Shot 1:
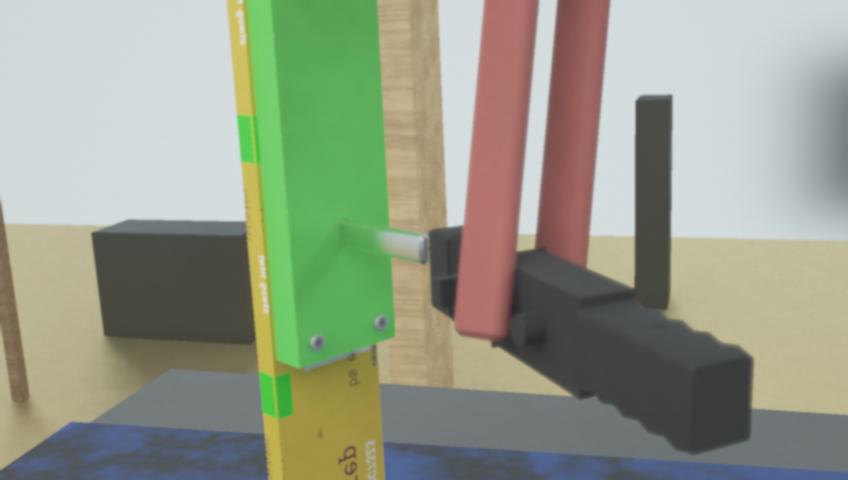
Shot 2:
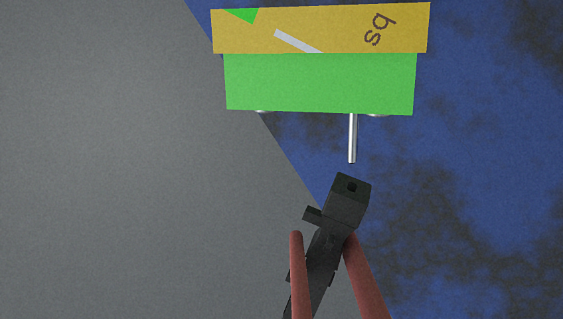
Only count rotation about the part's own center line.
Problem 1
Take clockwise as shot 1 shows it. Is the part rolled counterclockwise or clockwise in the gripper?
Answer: Counterclockwise

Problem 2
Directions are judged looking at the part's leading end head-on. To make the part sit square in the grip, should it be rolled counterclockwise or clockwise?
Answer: Counterclockwise

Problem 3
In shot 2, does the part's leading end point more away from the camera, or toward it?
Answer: Toward
